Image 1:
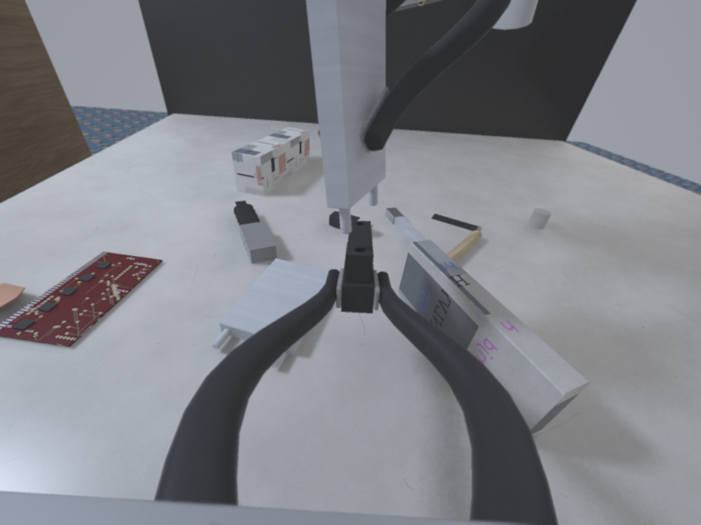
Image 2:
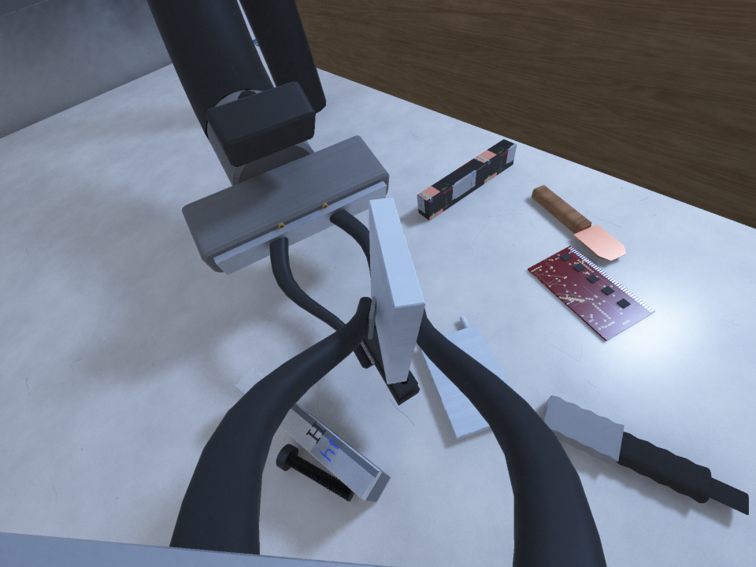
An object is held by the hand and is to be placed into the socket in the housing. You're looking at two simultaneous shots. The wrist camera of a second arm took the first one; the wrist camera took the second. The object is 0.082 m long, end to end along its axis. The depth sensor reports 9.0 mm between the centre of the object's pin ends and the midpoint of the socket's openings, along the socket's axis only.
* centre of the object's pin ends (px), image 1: [361, 217]
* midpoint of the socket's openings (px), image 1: [360, 235]
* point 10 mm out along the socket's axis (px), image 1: [361, 215]
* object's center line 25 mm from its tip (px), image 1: [358, 161]
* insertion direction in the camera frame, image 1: [-0.04, 0.90, 0.44]
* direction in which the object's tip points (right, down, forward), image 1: [0.06, 0.86, 0.50]
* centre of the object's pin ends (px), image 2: [386, 347]
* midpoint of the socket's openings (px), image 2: [386, 352]
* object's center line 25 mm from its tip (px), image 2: [388, 325]
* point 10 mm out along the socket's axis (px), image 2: [386, 346]
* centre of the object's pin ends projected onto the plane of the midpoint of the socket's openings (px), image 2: [386, 352]
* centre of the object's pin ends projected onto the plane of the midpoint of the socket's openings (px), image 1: [360, 235]

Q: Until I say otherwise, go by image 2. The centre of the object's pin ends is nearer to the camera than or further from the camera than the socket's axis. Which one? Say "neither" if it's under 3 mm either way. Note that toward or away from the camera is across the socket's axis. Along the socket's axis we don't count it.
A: neither

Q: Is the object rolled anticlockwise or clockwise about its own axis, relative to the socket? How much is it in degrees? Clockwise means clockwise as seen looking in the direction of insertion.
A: clockwise, 20.6°

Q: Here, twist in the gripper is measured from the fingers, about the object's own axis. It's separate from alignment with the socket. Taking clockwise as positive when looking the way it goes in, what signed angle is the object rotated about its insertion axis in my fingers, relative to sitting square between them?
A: -13.6°

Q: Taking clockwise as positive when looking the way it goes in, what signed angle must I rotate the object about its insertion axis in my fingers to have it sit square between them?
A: 13.6°

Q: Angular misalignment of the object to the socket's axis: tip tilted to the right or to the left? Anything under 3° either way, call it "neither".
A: neither

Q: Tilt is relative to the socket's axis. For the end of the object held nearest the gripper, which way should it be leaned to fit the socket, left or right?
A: left

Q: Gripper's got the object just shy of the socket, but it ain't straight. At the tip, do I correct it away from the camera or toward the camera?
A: Away
